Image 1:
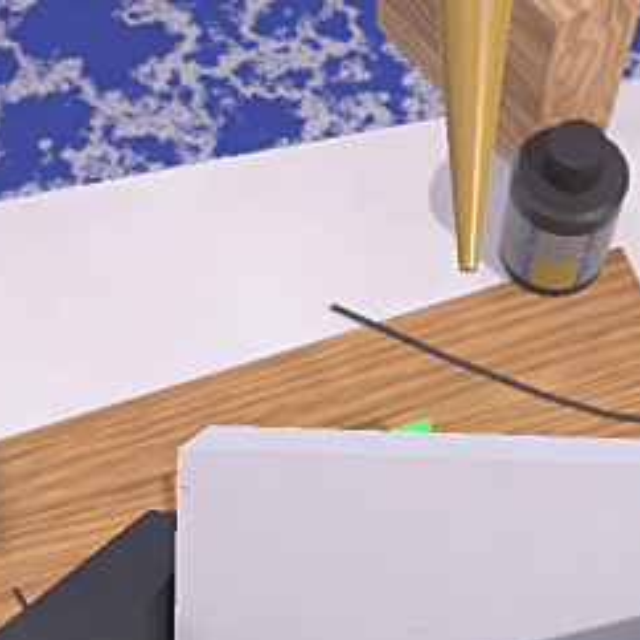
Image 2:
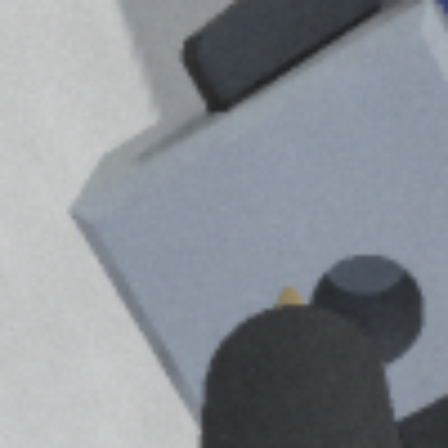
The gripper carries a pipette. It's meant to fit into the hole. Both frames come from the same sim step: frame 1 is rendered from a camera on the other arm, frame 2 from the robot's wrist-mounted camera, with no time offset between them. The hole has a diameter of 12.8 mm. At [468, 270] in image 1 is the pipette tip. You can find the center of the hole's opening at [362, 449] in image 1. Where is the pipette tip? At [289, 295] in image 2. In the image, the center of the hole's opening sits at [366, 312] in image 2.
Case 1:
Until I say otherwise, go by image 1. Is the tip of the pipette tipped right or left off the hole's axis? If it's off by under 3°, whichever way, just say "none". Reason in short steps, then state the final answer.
Tip at [468, 270]
20 mm back along its center line: [472, 54]
If it were straight, that would be at [476, 58]
The difference has a component of 4.7 px left
At about 10.34 px/mm, that's 4.7 / 10.34 = 0.5 mm
Its rear end leans asin(0.5 / 20) = 1° that way, so its tip points right
So: none

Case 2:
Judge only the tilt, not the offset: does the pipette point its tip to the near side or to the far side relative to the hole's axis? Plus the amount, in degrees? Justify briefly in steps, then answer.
Tip at [468, 270]
20 mm back along its center line: [472, 54]
If it were straight, that would be at [476, 58]
The difference has a component of 4.1 px to the near side
At about 4.6 px/mm, that's 4.1 / 4.6 = 0.9 mm
Its rear end leans asin(0.9 / 20) = 3° that way, so its tip points to the far side
So: 3° to the far side

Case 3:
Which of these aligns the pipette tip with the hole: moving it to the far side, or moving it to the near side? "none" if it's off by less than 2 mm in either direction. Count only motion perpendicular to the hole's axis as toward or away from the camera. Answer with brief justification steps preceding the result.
Image 1: tip at [468, 270], hole at [362, 449]
Image 2: tip at [289, 295], hole at [366, 312]
Let g be the gap along the axis, d the offset away from image 1's camera, and s the offset to the right in image 1
s ≈ 9.7 mm
In image 1 it looks 17.7 mm out along the axis: 1.0 g - 0.08 d = 17.7
In image 2 it looks -7.8 mm across the axis (right is positive): -0.88 d - 0.47 s = -7.8
Solving: g = 18.0 mm, d = 3.7 mm
So: near side
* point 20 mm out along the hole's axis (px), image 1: [369, 236]
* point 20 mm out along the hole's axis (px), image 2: [367, 364]
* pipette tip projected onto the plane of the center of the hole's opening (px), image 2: [294, 253]
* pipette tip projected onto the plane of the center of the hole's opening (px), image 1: [460, 456]
